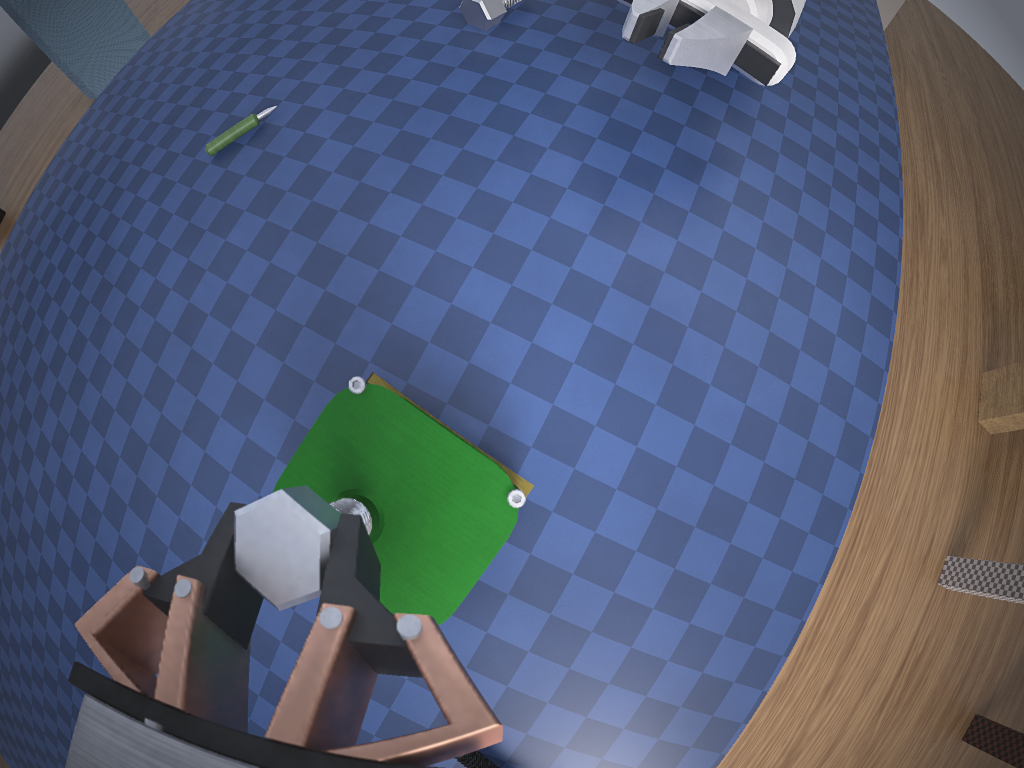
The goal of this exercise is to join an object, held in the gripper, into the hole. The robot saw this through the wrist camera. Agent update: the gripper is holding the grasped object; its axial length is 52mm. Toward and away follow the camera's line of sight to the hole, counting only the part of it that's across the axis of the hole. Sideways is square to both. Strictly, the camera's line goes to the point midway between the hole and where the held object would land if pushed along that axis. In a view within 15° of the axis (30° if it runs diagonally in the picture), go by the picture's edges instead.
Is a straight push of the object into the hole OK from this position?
Yes. It's lined up and straight, so push it straight in.
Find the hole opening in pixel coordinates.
(355, 518)
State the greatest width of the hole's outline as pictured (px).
48
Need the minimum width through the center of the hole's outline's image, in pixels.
44
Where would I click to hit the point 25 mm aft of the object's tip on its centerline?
(321, 534)
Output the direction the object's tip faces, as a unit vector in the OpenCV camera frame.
[-0.02, 0.15, 0.99]
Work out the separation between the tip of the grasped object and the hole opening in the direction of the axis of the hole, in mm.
6.6
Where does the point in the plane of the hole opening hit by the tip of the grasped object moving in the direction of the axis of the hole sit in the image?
(356, 518)
